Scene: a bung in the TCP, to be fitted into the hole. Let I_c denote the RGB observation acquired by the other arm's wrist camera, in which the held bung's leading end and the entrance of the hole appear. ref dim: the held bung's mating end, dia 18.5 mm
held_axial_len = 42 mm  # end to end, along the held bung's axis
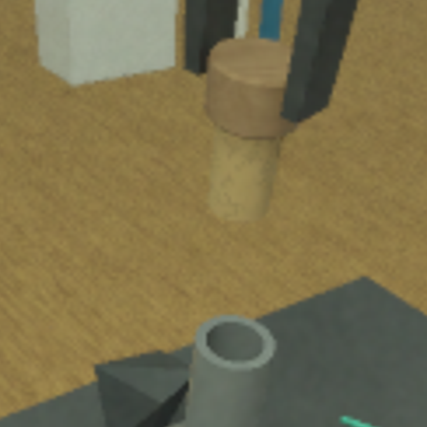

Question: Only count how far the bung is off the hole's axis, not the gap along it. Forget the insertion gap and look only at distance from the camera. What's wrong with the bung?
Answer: Too far from the camera.
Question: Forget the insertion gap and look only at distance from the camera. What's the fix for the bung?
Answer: Move it toward the camera.
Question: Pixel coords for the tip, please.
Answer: (238, 205)
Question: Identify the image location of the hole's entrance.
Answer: (235, 341)
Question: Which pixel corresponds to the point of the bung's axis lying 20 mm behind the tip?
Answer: (248, 140)
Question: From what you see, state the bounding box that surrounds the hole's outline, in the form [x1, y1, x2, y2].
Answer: [205, 322, 264, 362]
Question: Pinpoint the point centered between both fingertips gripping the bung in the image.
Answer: (255, 87)
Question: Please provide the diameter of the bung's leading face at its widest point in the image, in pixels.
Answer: 60
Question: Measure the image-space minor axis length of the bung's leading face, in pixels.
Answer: 33
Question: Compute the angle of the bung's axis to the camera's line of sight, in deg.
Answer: 58.1
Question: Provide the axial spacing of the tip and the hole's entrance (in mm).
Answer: 44.3
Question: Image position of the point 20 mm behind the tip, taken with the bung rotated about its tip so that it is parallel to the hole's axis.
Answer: (248, 140)
